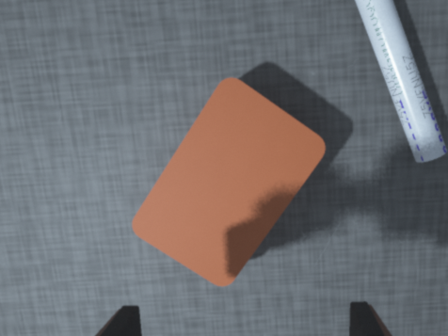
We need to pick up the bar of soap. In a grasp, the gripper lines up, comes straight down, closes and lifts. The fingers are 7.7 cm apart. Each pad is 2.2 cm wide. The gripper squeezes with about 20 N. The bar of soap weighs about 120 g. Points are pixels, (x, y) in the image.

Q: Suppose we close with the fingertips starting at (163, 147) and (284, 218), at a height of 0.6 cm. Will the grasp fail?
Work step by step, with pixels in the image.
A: Way in: clear.
The fingers overlap it by 2.1 cm from their tips.
Width at the pads: 6.0 cm
Once gripped, the pads press on it head-on.
Weight: about 120 g
Center of mass: (229, 182), 0.3 cm horizontally from the middle of where it's gripped
The pads can hold that.
Answer: No
